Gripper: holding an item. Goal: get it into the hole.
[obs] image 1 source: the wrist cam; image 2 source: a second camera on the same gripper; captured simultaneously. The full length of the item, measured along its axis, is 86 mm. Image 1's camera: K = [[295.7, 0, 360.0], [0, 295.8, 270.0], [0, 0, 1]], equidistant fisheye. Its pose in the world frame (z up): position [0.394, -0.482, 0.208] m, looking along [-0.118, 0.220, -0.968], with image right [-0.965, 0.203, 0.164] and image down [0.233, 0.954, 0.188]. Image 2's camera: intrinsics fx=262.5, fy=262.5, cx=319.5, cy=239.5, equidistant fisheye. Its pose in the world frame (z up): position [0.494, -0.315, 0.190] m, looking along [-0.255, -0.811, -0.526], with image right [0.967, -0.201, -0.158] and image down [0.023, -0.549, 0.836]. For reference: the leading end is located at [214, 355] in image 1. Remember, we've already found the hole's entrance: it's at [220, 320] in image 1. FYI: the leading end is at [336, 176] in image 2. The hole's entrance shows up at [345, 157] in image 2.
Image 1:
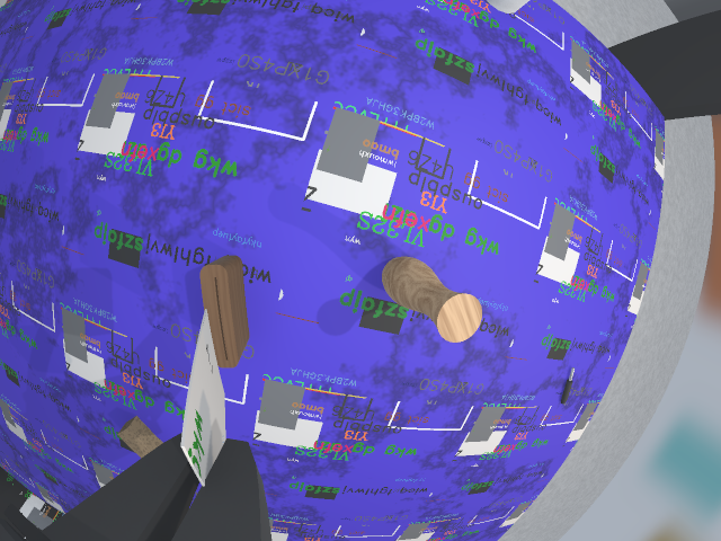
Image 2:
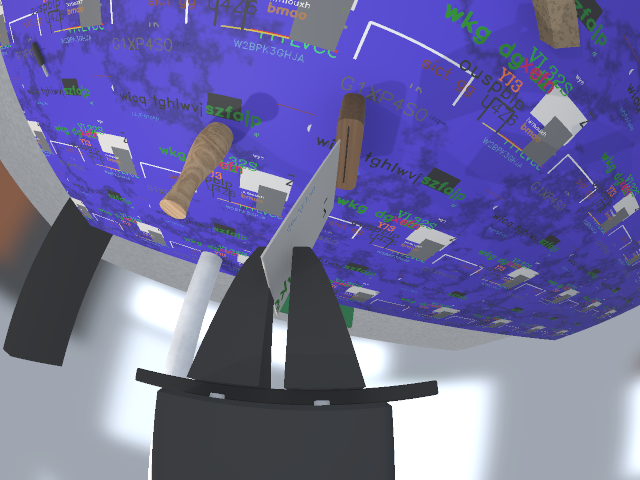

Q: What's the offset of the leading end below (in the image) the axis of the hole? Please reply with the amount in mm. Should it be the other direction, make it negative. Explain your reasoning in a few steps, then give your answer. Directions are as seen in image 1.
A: Leading end at [214, 355], hole at [220, 320]
Gap along the axis ≈ 30.2 mm
Pushed straight in, it lands at [228, 333]
Its miss has a component of 12.8 px toward the bottom of the picture
Scale that way ≈ 1.53 px/mm
Offset = 12.8 / 1.53 = 8.4 mm
Answer: 8.4
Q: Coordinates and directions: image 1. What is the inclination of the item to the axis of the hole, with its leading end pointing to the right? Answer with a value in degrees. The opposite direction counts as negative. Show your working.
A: Leading end at [214, 355]
50 mm back along its center line: [210, 422]
If it were straight, that would be at [181, 411]
The difference has a component of 24.5 px to the right
At about 2.29 px/mm, that's 24.5 / 2.29 = 10.7 mm
Its back end leans asin(10.7 / 50) = 12° that way, so its leading end points to the left
Answer: -12
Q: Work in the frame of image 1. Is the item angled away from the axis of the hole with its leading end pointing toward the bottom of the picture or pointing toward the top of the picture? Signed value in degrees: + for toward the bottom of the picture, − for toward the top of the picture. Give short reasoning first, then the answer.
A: Leading end at [214, 355]
50 mm back along its center line: [210, 422]
If it were straight, that would be at [181, 411]
The difference has a component of 11.3 px toward the bottom of the picture
At about 2.09 px/mm, that's 11.3 / 2.09 = 5.4 mm
Its back end leans asin(5.4 / 50) = 6° that way, so its leading end points toward the top of the picture
Answer: -6
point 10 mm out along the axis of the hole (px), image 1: [215, 326]
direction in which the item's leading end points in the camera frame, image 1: [-0.37, -0.28, 0.88]
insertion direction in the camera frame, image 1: [-0.16, -0.19, 0.97]
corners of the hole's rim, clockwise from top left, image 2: [347, 127], [349, 127], [344, 182], [342, 182]
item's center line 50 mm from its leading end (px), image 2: [303, 233]
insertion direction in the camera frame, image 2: [0.16, -0.84, 0.53]
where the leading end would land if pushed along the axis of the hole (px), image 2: [341, 147]
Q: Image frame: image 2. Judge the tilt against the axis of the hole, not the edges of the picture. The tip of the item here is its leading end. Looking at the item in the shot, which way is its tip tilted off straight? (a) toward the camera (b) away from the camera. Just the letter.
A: b
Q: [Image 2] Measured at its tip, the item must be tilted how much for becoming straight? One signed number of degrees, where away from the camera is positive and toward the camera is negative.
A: -6°
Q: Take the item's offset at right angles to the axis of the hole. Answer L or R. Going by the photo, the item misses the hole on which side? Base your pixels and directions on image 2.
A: L
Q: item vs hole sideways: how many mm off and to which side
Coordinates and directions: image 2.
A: 4.5 mm, left
